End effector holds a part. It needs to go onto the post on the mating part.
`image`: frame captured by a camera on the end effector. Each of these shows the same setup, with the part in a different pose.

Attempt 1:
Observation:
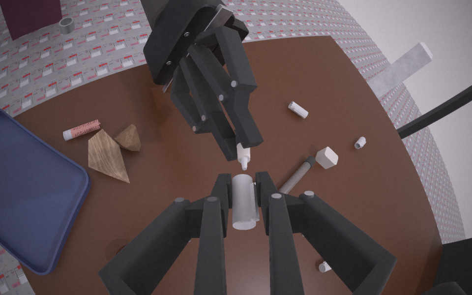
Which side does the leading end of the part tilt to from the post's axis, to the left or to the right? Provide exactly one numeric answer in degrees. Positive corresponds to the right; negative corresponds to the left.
0
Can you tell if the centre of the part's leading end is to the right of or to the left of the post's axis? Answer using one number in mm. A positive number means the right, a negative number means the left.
-1.9

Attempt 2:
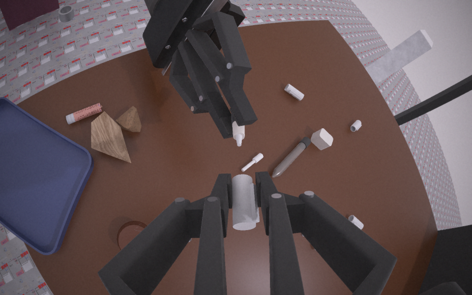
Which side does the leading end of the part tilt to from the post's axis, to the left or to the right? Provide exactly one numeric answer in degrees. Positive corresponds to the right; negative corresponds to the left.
0
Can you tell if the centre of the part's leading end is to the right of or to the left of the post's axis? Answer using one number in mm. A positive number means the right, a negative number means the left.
0.8
